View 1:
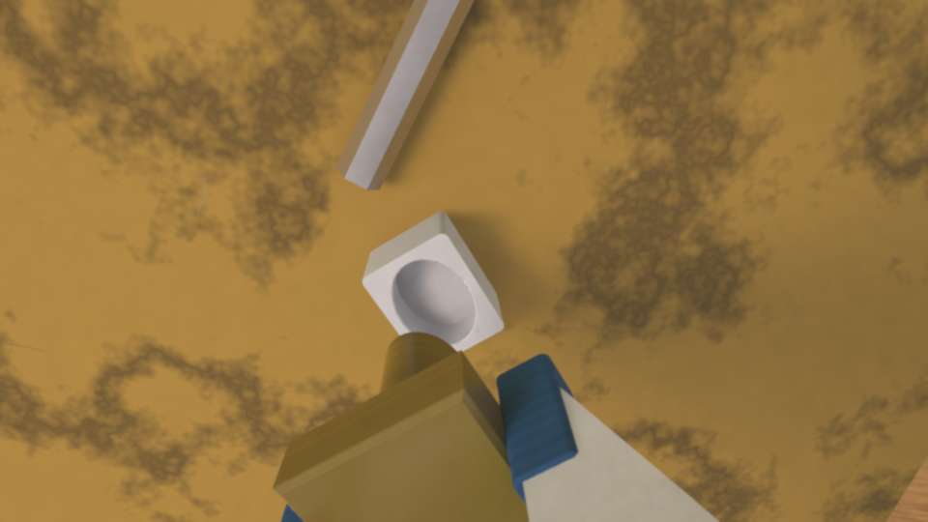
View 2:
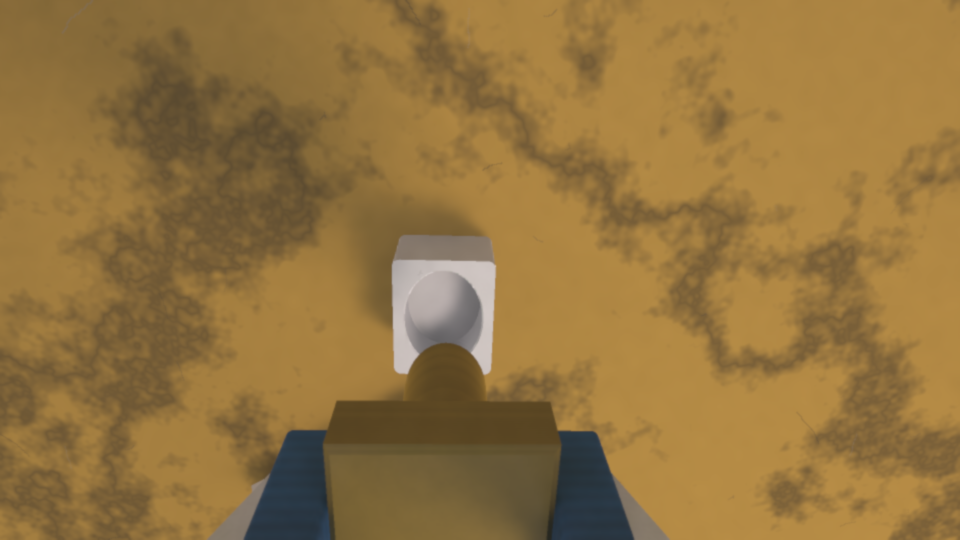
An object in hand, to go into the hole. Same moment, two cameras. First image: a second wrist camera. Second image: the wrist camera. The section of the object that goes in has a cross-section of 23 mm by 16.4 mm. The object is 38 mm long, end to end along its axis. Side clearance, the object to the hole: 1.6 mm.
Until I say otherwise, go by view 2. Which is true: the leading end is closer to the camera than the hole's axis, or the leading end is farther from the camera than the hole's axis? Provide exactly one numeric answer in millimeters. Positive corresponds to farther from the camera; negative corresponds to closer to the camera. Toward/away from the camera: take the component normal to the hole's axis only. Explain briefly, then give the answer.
View 2: leading end at (445, 391), hole at (443, 319)
View 1: leading end at (429, 375), hole at (434, 304)
Let g be the gap along the axis, d the offset away from view 2's camera, and s the offset to the right in view 2
s ≈ 1.2 mm
In view 2 it looks 14.5 mm out along the axis: 0.45 g + 0.89 d - 0.01 s = 14.5
In view 1 it looks 14.8 mm out along the axis: 0.44 g - 0.78 d + 0.45 s = 14.8
Solving: g = 32.3 mm, d = 0.0 mm
So: 0.0
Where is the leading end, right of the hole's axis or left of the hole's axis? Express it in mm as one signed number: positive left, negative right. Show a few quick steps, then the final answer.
Leading end at (445, 391), hole at (443, 319)
Gap along the axis ≈ 32.4 mm
Pushed straight in, it lands at (448, 319)
Its miss has a component of 4.8 px right
Scale that way ≈ 3.96 px/mm
Offset = 4.8 / 3.96 = 1.2 mm
So: -1.2
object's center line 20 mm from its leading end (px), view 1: (428, 438)
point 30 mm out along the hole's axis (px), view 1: (434, 366)
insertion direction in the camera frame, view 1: [-0.05, -0.37, 0.93]
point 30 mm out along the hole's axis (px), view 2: (439, 384)
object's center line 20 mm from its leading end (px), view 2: (443, 456)
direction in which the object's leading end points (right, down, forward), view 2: [-0.04, -0.37, 0.93]
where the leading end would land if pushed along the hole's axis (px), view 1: (430, 306)
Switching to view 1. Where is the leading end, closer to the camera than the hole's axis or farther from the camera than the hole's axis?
farther
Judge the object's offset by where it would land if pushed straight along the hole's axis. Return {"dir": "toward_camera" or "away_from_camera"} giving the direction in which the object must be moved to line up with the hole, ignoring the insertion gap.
{"dir": "toward_camera"}
